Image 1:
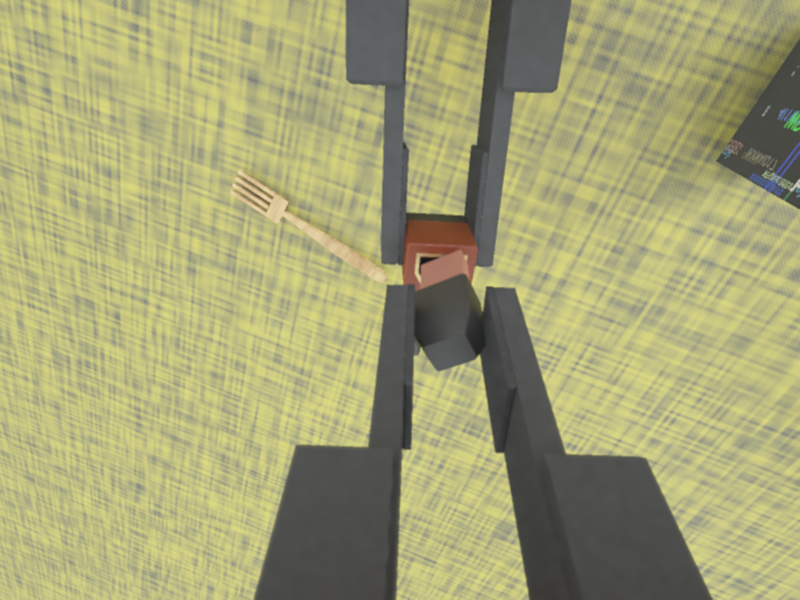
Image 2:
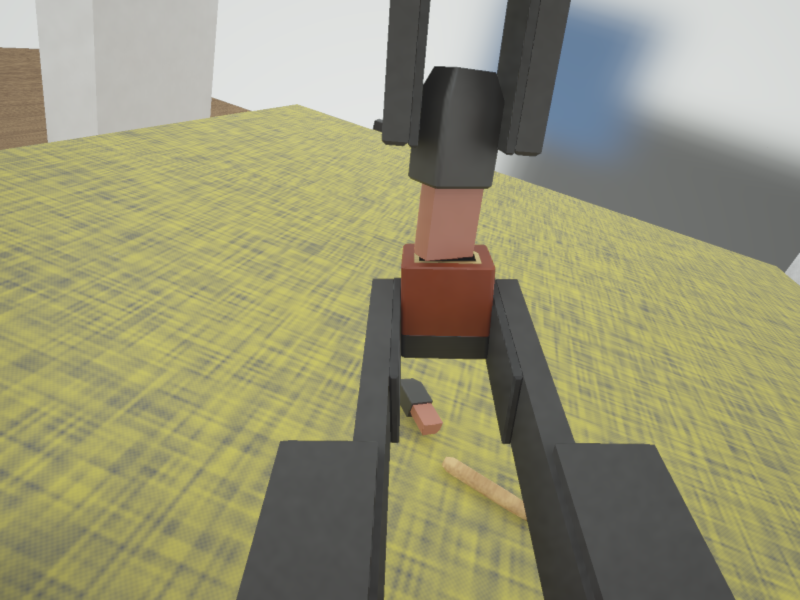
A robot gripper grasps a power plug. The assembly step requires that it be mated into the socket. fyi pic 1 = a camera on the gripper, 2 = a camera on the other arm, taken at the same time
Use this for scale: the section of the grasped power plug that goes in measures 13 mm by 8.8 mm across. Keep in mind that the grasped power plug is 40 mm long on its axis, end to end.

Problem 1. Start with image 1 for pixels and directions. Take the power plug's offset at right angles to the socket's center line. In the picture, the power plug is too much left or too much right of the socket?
Too much right

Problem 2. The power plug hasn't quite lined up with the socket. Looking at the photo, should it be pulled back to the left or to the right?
It should be pulled back to the left.

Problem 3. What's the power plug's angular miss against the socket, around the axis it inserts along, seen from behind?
31 degrees counterclockwise

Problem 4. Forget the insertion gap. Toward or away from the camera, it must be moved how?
Away from the camera

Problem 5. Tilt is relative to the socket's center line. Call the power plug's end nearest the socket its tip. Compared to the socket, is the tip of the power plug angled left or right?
Right.

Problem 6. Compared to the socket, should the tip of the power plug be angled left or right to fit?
Left.
